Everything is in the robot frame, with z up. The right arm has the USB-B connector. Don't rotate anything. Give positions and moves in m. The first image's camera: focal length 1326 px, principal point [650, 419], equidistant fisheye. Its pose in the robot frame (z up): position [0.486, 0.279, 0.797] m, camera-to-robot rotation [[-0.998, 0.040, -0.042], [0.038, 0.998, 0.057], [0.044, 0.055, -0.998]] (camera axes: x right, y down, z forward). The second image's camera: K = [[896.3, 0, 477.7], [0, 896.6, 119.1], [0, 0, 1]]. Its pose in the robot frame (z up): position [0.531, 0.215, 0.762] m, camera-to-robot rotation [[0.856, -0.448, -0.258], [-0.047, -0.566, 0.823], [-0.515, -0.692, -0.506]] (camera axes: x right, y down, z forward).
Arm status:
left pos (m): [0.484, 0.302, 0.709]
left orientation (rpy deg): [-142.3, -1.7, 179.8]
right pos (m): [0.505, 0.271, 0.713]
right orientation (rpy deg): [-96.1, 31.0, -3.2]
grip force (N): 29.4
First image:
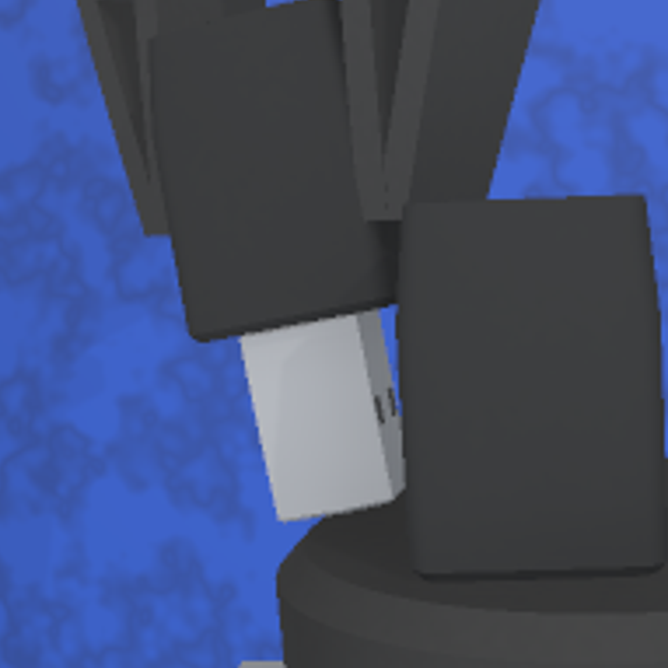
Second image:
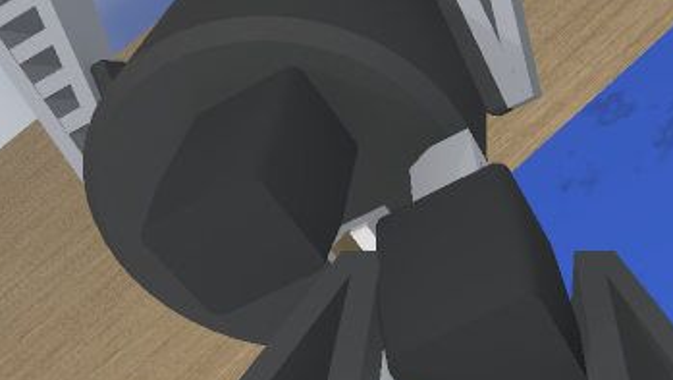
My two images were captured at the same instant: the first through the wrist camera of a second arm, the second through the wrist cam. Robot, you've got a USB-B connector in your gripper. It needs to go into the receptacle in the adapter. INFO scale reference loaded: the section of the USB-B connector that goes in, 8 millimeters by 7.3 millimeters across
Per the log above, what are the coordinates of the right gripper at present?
[0.505, 0.271, 0.713]
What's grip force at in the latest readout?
29.4 N
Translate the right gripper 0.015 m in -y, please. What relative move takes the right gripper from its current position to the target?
[0.000, -0.015, 0.000]
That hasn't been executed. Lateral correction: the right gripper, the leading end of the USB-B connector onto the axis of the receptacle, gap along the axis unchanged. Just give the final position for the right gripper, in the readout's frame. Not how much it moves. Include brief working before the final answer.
Now at [0.505, 0.271, 0.713]
Move by [-0.014, 0.000, -0.005]
x: 0.505 - 0.014 = 0.491
y: 0.271 + 0.000 = 0.271
z: 0.713 - 0.005 = 0.708
Answer: [0.491, 0.271, 0.708]
